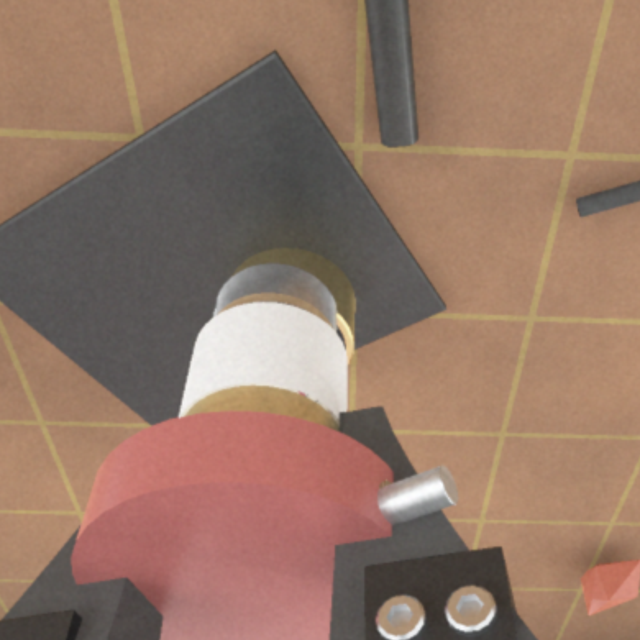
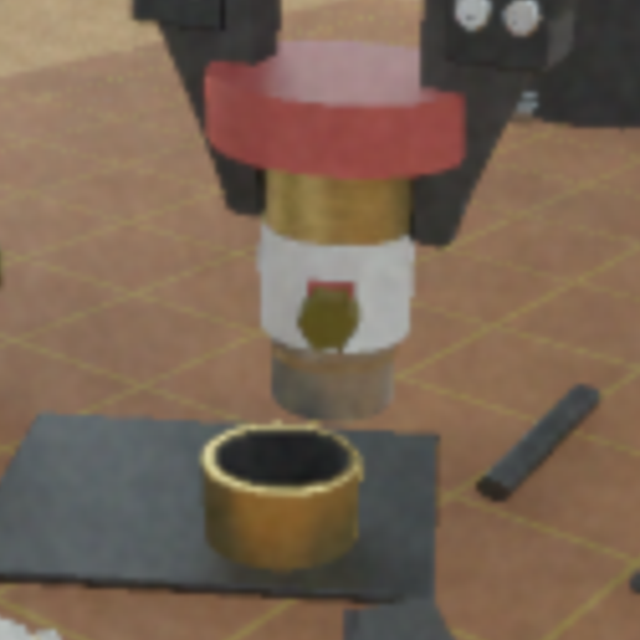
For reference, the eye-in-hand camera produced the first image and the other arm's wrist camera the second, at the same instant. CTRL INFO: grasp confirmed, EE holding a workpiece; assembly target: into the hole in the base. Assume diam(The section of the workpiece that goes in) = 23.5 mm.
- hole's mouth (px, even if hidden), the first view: (286, 347)
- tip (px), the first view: (277, 310)
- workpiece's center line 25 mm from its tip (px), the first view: (267, 401)
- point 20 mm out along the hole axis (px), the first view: (278, 414)
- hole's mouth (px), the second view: (281, 456)
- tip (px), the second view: (331, 397)
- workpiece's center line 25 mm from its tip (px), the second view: (336, 271)
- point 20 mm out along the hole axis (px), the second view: (282, 356)
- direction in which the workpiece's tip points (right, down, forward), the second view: [-0.04, 0.85, 0.53]
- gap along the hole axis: 6 mm
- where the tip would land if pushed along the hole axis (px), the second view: (330, 427)
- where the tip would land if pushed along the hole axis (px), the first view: (280, 289)

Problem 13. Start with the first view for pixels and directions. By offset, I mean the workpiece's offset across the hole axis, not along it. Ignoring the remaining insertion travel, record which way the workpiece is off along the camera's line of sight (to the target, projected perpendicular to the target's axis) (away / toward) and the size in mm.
Toward, 16 mm

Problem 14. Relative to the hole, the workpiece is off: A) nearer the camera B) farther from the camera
A

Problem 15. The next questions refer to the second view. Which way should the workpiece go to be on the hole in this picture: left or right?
left

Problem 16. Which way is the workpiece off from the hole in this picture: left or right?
right
